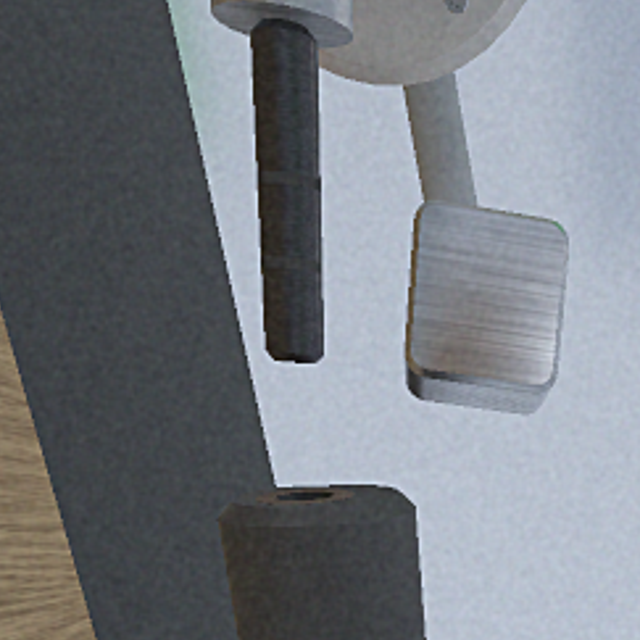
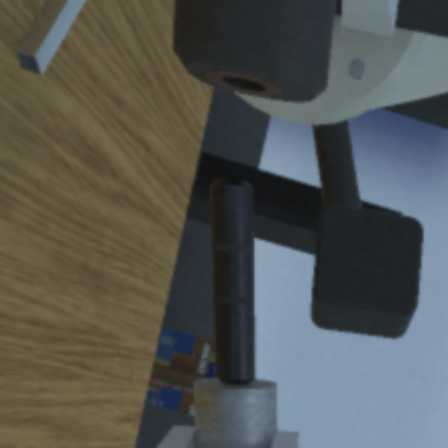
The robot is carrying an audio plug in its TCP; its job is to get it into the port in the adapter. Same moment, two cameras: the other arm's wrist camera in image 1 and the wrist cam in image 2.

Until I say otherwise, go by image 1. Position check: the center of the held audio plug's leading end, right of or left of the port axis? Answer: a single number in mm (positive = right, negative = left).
1

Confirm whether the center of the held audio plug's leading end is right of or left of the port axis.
right

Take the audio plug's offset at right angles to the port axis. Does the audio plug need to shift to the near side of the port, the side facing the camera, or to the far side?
near

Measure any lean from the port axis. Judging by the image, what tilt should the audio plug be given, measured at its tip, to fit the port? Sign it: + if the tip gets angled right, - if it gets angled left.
6°

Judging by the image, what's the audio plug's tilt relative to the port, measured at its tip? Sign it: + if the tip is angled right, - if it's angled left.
-6°
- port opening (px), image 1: (305, 496)
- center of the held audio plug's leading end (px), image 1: (295, 362)
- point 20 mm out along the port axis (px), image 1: (279, 299)
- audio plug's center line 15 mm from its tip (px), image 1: (289, 205)
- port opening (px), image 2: (244, 83)
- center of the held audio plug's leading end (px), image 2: (231, 180)
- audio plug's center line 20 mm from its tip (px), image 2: (234, 319)
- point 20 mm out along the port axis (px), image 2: (233, 226)
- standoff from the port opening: 14 mm
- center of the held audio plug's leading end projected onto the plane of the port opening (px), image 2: (239, 75)
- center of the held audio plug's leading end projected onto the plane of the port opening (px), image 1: (311, 490)

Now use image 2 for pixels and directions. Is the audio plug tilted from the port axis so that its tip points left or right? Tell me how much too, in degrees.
6 degrees left

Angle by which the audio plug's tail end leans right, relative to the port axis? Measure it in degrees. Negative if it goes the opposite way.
6
